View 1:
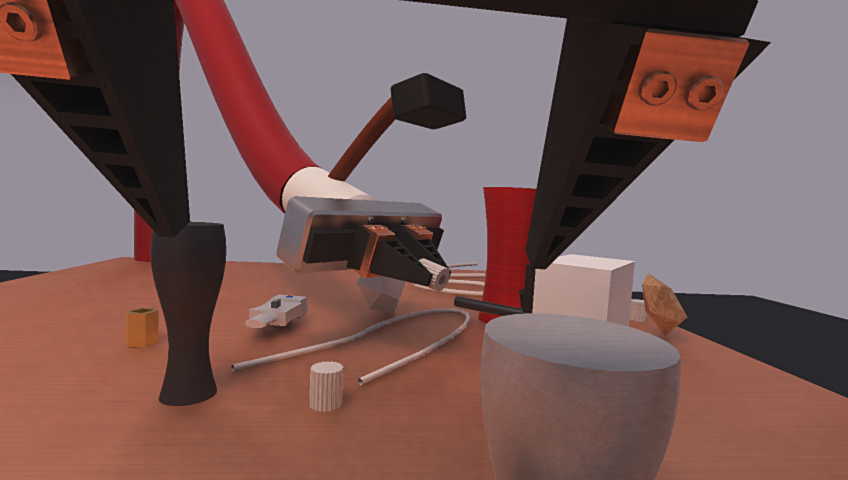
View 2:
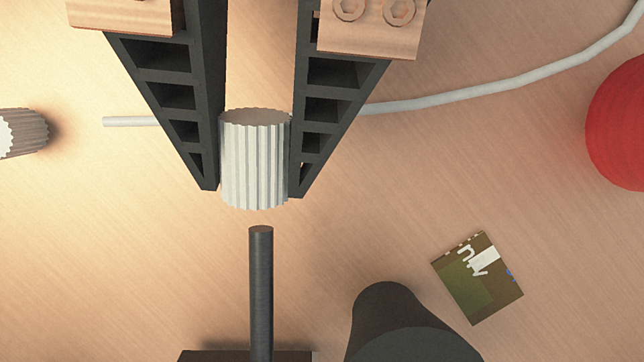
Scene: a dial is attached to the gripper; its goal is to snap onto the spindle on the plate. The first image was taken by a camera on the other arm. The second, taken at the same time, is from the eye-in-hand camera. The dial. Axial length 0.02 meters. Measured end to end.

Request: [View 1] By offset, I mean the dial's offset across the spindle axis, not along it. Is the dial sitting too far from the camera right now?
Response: No
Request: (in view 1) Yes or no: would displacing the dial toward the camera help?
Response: No
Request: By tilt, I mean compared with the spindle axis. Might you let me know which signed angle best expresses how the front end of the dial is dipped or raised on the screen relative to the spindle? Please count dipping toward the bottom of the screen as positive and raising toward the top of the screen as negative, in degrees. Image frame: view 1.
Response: +12°
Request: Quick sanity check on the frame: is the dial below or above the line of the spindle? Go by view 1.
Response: Above
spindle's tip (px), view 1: [456, 301]
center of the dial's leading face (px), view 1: [442, 279]
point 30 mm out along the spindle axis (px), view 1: [419, 293]
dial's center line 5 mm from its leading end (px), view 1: [436, 277]
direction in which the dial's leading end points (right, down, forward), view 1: [0.76, 0.30, -0.57]
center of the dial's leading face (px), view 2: [255, 195]
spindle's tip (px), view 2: [261, 228]
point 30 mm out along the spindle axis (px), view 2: [260, 119]
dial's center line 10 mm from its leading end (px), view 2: [255, 156]
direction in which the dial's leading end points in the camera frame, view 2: [-0.05, 0.92, 0.39]
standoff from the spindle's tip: 12.4 mm
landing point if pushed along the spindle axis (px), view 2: [256, 243]
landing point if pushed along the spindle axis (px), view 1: [458, 282]
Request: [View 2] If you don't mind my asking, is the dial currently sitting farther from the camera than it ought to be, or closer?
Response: closer
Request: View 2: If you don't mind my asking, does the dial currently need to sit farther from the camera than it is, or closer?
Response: farther
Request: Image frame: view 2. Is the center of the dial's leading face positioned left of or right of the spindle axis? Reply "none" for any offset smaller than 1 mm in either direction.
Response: left
